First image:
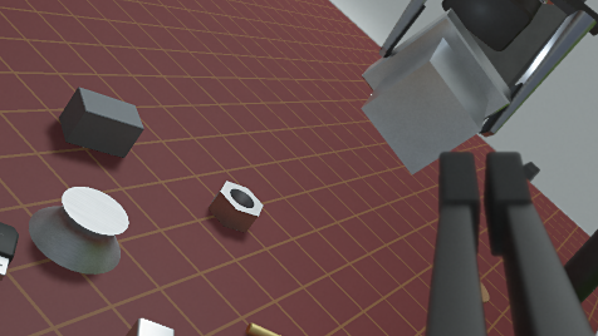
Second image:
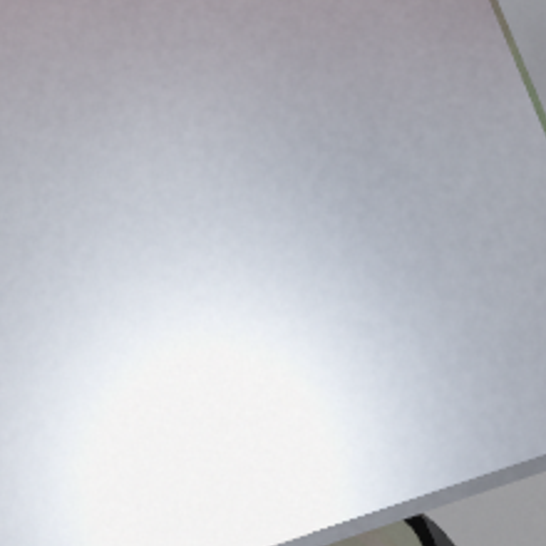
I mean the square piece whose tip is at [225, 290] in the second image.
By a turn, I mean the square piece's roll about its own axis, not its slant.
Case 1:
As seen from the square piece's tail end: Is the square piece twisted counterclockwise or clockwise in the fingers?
counterclockwise
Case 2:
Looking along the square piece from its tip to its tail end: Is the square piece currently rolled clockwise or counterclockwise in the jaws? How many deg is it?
15.9° clockwise
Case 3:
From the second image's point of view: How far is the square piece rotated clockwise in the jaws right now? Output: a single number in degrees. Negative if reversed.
-15.9
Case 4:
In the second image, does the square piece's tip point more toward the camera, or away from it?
away
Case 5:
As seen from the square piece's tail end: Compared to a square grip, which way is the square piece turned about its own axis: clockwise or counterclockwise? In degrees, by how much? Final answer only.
15.9° counterclockwise
